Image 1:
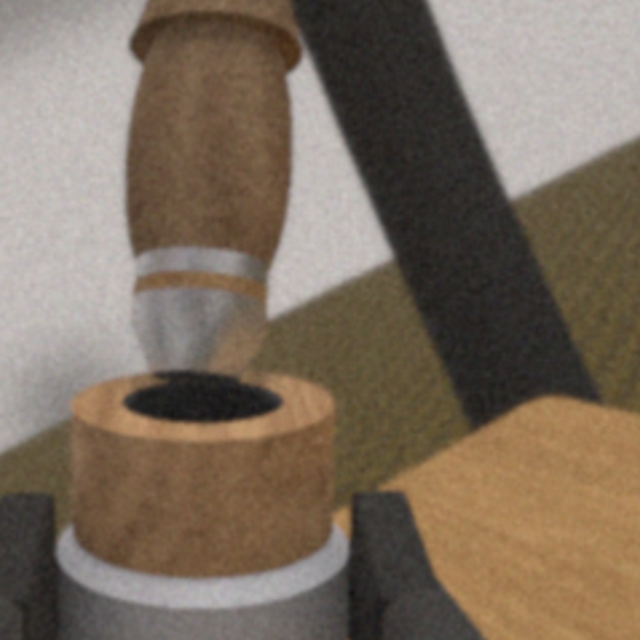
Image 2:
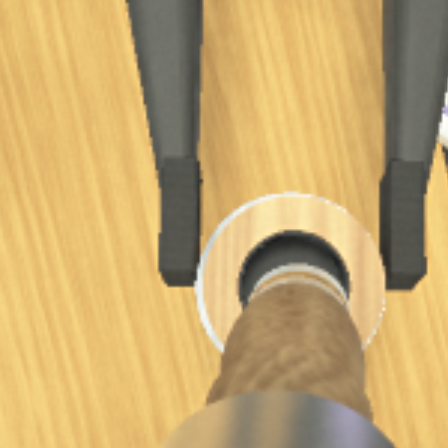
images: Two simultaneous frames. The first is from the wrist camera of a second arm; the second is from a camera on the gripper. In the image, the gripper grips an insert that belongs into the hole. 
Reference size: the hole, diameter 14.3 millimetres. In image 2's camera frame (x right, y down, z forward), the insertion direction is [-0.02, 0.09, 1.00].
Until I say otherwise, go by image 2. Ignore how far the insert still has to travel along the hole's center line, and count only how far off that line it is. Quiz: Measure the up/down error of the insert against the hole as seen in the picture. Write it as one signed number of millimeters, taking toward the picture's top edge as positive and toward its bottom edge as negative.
-1.4 mm

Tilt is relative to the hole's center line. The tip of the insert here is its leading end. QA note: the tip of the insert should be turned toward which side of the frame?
Left

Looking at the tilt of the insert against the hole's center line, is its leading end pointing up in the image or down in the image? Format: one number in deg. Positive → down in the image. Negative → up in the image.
-23

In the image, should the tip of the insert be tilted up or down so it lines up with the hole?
down
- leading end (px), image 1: (195, 377)
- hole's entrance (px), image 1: (202, 400)
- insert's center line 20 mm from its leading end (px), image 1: (207, 180)
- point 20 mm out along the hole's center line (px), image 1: (202, 189)
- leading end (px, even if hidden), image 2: (299, 297)
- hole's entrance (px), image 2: (294, 286)
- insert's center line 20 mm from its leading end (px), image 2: (293, 363)
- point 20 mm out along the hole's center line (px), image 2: (299, 284)
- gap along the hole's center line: 1.8 mm
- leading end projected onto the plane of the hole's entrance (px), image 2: (299, 297)
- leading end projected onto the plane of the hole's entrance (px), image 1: (195, 396)

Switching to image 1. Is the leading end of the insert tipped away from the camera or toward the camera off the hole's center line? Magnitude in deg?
24 deg toward

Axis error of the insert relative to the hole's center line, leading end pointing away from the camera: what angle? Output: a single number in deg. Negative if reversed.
-24
